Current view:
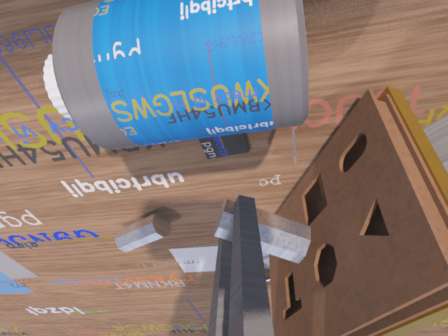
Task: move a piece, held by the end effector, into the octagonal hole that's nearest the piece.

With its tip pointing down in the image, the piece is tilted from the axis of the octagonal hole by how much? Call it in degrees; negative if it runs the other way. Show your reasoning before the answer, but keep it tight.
Tip at [302, 243]
30 mm back along its center line: [239, 222]
If it were straight, that would be at [239, 231]
The difference has a component of 8.7 px up in the image
At about 2.3 px/mm, that's 8.7 / 2.3 = 3.8 mm
Its back end leans asin(3.8 / 30) = 7° that way, so its tip points down in the image
Answer: +7
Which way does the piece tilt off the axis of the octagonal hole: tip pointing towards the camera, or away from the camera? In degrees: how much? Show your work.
Tip at [302, 243]
30 mm back along its center line: [239, 222]
If it were straight, that would be at [239, 231]
The difference has a component of 1.7 px away from the camera
At about 0.58 px/mm, that's 1.7 / 0.58 = 2.9 mm
Its back end leans asin(2.9 / 30) = 6° that way, so its tip points towards the camera
Answer: towards, 6°
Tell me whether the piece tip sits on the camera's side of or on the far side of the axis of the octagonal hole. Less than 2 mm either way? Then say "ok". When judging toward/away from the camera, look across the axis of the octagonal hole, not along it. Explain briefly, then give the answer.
Tip at [302, 243], octagonal hole at [324, 264]
Gap along the axis ≈ 9.5 mm
Pushed straight in, it lands at [321, 247]
Its miss has a component of 5.3 px away from the camera
Scale that way ≈ 1.16 px/mm
Offset = 5.3 / 1.16 = 4.6 mm
Answer: far side
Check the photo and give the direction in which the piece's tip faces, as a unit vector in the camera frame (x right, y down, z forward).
[0.95, 0.32, 0.05]
